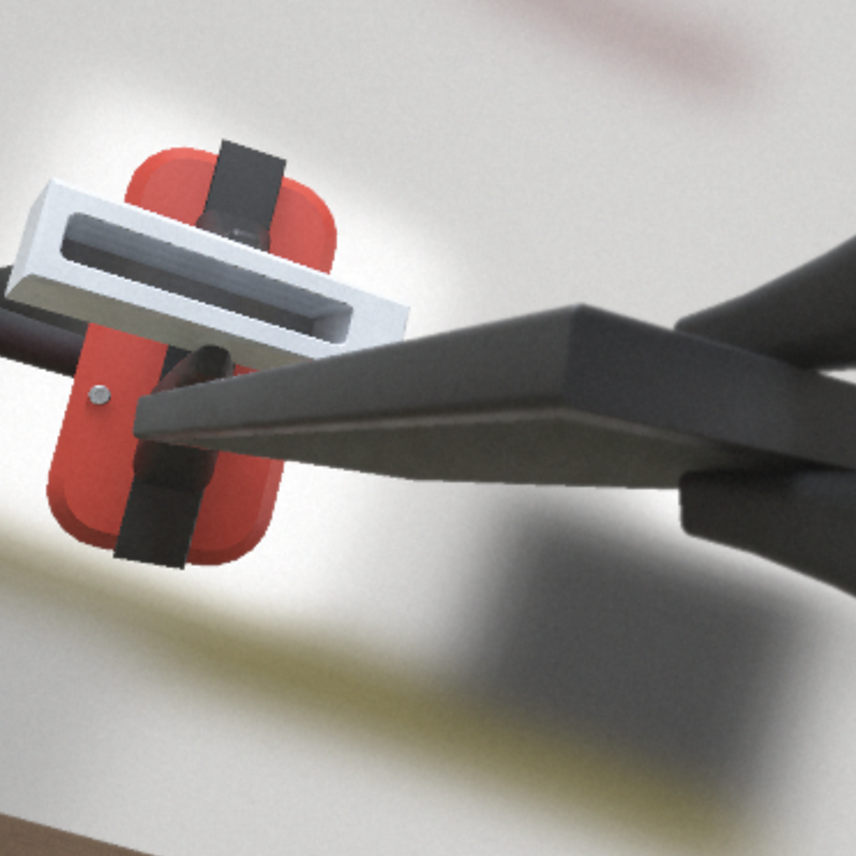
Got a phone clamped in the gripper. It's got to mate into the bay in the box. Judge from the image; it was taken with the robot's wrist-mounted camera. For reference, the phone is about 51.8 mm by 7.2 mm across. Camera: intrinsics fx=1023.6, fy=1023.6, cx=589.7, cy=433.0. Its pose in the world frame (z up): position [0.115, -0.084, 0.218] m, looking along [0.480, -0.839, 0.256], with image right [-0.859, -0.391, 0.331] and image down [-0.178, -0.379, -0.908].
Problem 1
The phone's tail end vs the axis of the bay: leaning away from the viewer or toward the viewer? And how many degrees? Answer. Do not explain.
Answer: 0°
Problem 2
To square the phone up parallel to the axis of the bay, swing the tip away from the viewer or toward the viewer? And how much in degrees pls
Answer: 0°
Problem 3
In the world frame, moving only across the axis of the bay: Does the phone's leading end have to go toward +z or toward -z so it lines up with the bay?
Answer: +z
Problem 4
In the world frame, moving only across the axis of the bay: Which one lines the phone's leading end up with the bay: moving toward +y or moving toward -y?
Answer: +y
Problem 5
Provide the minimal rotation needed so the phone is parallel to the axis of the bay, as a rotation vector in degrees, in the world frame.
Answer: [0, 0, 0]
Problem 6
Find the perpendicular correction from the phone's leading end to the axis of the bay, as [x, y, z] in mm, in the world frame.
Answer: [9.0, 17.0, 23.7]
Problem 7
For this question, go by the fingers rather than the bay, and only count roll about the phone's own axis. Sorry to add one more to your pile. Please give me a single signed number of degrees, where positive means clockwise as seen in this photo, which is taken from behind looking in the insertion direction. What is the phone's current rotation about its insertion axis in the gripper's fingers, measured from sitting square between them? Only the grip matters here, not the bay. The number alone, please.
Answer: 11
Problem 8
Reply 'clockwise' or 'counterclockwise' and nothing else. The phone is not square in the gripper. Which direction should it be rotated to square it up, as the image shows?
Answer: counterclockwise
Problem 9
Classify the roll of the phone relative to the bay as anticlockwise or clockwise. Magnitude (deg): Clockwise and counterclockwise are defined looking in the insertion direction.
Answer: 5° anticlockwise
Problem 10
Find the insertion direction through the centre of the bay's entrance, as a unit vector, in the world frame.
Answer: [0.89, -0.46, 0.00]
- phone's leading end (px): [288, 441]
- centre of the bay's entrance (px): [218, 284]
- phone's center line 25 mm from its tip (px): [344, 439]
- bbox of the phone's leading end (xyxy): [131, 394, 422, 481]
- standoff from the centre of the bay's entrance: 15.8 mm
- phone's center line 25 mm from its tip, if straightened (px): [343, 438]
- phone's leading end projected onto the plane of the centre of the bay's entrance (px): [260, 442]
